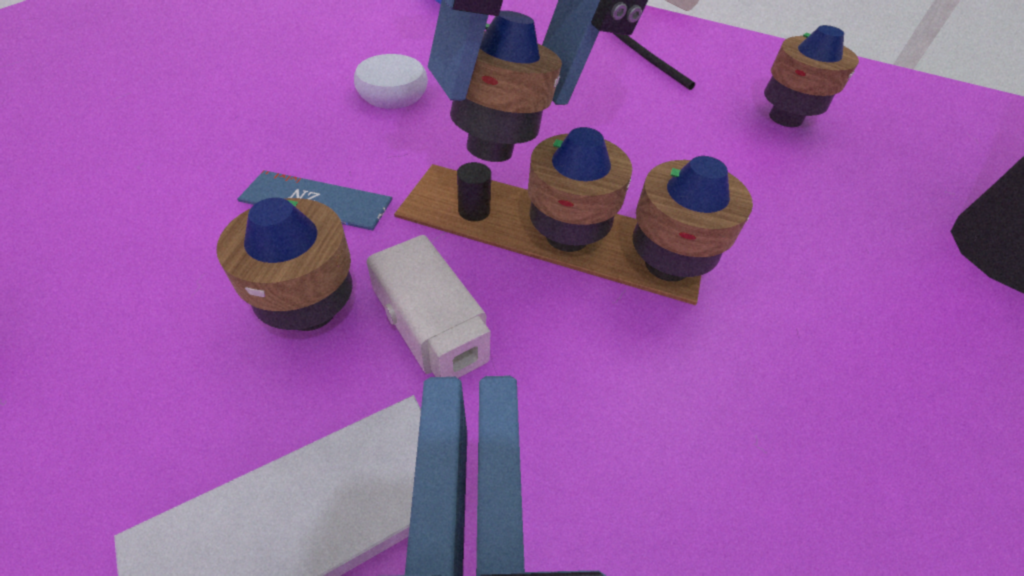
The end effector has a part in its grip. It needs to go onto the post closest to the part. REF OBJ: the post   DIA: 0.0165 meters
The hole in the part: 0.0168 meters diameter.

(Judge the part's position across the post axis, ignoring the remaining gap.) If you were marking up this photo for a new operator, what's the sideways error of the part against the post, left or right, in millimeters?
Right, 7.0 mm
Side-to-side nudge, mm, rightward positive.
-7.0 mm
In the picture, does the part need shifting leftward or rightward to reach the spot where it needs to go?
It needs shifting leftward.
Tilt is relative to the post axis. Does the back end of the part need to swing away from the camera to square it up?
No
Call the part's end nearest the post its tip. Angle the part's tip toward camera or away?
away
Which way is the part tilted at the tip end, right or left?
Left
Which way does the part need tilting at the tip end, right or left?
Right
